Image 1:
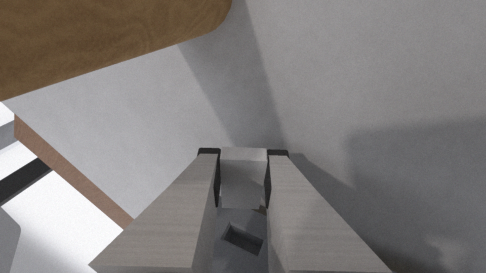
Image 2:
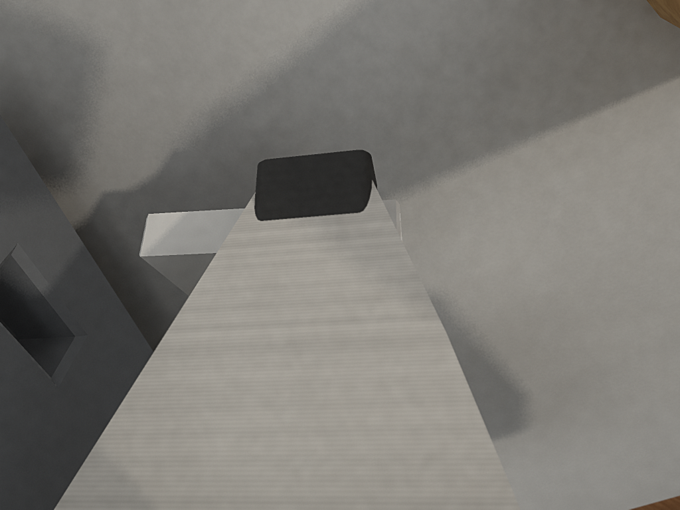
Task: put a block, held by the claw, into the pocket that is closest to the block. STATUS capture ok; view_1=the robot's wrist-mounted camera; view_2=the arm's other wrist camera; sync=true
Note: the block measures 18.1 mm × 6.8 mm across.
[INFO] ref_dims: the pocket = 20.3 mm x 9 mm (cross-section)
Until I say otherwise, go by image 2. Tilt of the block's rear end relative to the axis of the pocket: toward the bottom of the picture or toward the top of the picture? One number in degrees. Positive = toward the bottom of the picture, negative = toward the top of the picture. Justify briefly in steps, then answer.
Leading end at [169, 260]
10 mm back along its center line: [229, 257]
If it were straight, that would be at [229, 255]
The difference has a component of 1.7 px toward the bottom of the picture
At about 6.37 px/mm, that's 1.7 / 6.37 = 0.3 mm
Its rear end leans asin(0.3 / 10) = 2° that way, so its leading end points toward the top of the picture
Answer: +2
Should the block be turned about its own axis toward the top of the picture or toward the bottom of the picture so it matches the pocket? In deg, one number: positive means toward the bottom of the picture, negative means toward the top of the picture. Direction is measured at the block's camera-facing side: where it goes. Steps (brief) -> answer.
Across its leading end, its midline runs from [166, 277] to [172, 243]
Matched to the pocket, that would run from [163, 273] to [175, 248]
So it's rolled about 24° toward the bottom of the picture
Answer: -24
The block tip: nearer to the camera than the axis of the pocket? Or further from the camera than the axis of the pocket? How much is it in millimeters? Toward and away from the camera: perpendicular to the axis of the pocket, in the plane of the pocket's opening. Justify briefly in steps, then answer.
Image 2: leading end at [169, 260], pocket at [38, 318]
Image 1: leading end at [240, 202], pocket at [243, 238]
Let g be the gap along the axis, d the offset away from image 2's camera, and s the offset downward in image 2
s ≈ -8.0 mm
In image 2 it looks 17.9 mm out along the axis: 0.76 g + 0.64 d + 0.03 s = 17.9
In image 1 it looks -2.4 mm across the axis (right is positive): 0.91 d + 0.41 s = -2.4
Solving: g = 23.1 mm, d = 1.0 mm
Answer: further, 1.0 mm
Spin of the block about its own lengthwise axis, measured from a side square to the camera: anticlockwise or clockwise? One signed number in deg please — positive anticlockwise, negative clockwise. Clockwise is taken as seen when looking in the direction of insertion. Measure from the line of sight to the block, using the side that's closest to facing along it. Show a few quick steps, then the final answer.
Across its leading end, its midline runs from [166, 277] to [172, 243]
Square to the camera, that would run from [170, 278] to [168, 242]
So it's rolled about 25° clockwise
Answer: -25
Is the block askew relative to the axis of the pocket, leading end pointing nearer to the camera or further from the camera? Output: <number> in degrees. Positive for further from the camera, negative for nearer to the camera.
-1
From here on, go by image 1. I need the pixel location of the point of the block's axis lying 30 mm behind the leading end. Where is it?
[243, 164]
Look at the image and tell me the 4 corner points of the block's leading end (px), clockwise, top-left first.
[223, 196], [257, 198], [257, 208], [222, 207]
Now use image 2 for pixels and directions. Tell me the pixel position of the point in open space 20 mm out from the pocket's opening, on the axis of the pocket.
[151, 311]
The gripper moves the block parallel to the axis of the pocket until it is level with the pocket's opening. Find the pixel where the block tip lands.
[41, 269]
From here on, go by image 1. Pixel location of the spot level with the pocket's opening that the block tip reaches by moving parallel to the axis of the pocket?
[240, 224]
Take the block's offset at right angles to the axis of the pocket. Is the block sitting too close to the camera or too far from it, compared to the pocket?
Too far
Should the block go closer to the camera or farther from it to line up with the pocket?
Closer
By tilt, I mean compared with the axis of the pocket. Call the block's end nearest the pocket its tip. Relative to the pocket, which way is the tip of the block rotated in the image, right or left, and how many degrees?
Left, 2 degrees
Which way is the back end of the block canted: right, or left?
It's canted right.
